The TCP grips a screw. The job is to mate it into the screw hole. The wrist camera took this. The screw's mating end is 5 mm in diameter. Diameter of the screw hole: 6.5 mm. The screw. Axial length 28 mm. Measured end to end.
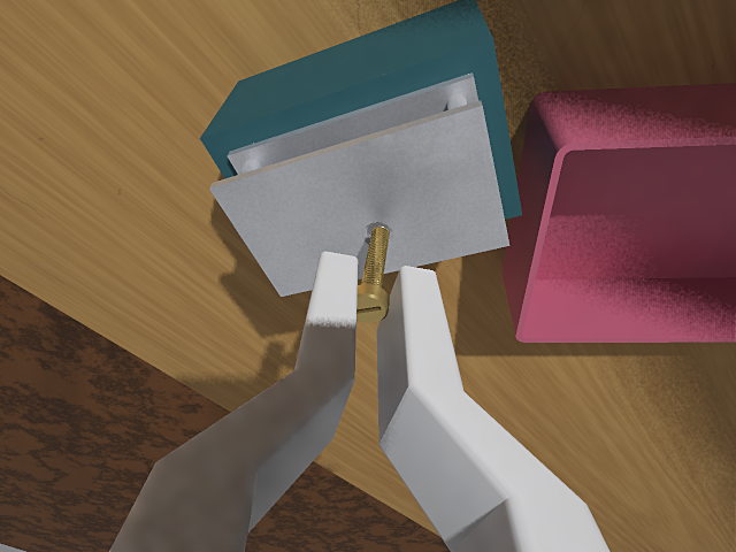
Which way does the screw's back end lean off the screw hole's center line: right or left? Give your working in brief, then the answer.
Tip at (380, 233)
20 mm back along its center line: (371, 284)
If it were straight, that would be at (377, 284)
The difference has a component of 6.3 px left
At about 4.23 px/mm, that's 6.3 / 4.23 = 1.5 mm
Its back end leans asin(1.5 / 20) = 4° that way, so its tip points right
Answer: Left

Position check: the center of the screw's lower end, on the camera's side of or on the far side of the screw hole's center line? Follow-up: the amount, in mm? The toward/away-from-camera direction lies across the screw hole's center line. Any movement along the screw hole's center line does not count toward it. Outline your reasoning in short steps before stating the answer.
Tip at (380, 233), screw hole at (378, 235)
Gap along the axis ≈ 3.9 mm
Pushed straight in, it lands at (381, 224)
Its miss has a component of 10.8 px towards the camera
Scale that way ≈ 2.9 px/mm
Offset = 10.8 / 2.9 = 3.7 mm
Answer: 3.7 mm to the camera's side
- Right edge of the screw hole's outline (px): (389, 235)
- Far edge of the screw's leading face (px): (380, 240)
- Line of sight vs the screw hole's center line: 38°
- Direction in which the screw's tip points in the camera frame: [0.13, -0.67, 0.73]
